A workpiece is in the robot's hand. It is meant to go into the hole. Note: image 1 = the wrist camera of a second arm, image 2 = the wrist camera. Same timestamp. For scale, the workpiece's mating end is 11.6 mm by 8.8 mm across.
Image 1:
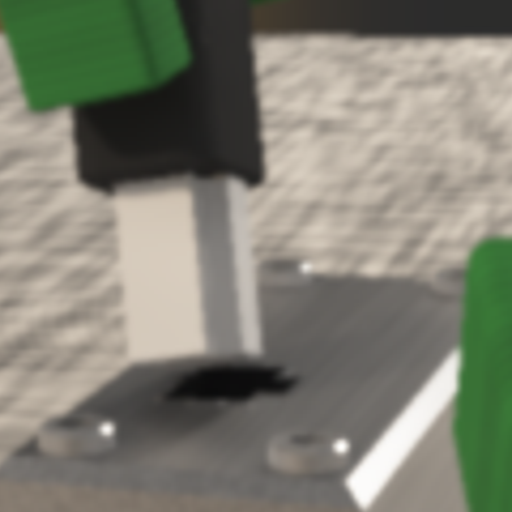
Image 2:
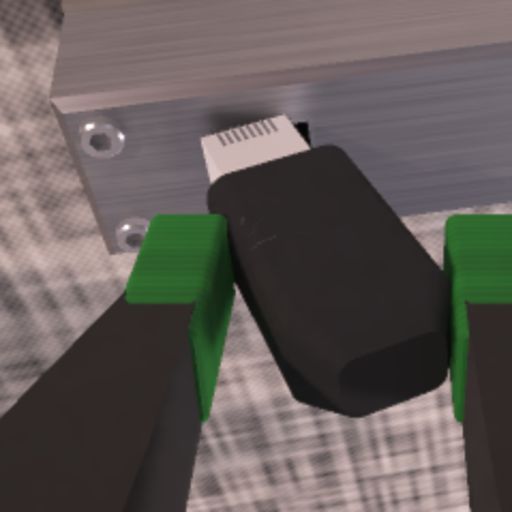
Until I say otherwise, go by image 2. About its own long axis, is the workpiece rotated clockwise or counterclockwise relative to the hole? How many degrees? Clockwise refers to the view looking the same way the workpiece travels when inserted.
clockwise, 1°
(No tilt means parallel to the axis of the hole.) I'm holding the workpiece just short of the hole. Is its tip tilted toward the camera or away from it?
Away from the camera.
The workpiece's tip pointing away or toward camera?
away
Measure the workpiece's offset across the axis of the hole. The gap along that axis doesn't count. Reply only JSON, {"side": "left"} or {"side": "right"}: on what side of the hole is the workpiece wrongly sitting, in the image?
{"side": "left"}
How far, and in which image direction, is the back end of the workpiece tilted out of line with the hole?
15° to the right
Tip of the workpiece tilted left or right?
Left
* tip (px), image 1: (190, 362)
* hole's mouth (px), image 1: (225, 382)
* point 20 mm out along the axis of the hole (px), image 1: (222, 148)
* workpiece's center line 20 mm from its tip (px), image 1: (169, 127)
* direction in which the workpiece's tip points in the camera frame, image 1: [0.09, 0.99, -0.09]
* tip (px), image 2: (246, 147)
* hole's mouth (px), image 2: (266, 147)
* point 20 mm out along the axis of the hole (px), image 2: (273, 251)
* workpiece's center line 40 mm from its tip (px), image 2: (358, 318)
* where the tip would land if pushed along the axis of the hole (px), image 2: (246, 136)
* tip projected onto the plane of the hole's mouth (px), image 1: (191, 387)
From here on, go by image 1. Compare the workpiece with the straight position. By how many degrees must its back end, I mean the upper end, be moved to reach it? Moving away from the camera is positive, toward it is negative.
-19°
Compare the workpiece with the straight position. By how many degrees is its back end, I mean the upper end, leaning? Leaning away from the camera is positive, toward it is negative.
+19°
